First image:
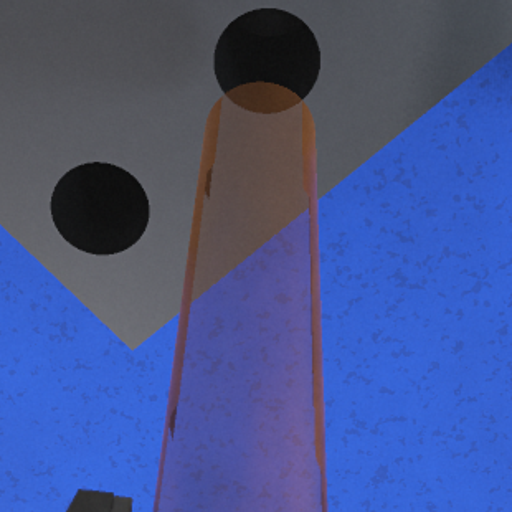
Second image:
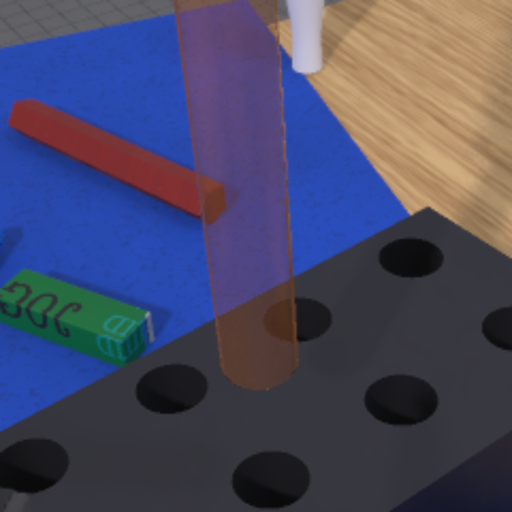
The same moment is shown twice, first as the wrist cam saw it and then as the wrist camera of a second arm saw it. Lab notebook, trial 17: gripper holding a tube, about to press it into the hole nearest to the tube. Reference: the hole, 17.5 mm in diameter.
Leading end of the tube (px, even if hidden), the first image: (259, 131)
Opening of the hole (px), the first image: (266, 61)
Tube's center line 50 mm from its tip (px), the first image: (250, 316)
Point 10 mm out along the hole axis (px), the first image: (265, 80)
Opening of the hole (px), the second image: (271, 479)
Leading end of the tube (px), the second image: (259, 364)
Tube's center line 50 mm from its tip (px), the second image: (240, 162)
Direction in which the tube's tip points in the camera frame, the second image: [0.04, 0.65, 0.76]
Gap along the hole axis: 34 mm
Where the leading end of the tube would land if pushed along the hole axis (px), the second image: (268, 479)
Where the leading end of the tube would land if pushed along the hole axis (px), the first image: (264, 61)
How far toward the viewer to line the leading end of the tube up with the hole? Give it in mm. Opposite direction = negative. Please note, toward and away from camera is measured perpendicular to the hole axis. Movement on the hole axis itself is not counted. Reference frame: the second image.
0
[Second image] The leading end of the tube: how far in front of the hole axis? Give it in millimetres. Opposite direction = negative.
0
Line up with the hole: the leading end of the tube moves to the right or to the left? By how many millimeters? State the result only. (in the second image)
0 mm
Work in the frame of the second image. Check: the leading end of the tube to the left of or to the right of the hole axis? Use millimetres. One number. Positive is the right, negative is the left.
0
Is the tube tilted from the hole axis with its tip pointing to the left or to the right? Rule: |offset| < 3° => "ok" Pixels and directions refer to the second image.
ok
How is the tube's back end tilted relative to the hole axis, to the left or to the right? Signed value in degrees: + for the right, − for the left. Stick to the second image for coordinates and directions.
-1
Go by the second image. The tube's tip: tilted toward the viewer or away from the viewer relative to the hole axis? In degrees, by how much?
Away, 4°
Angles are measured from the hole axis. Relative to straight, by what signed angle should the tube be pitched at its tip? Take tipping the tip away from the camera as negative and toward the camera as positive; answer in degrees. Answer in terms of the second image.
+4°
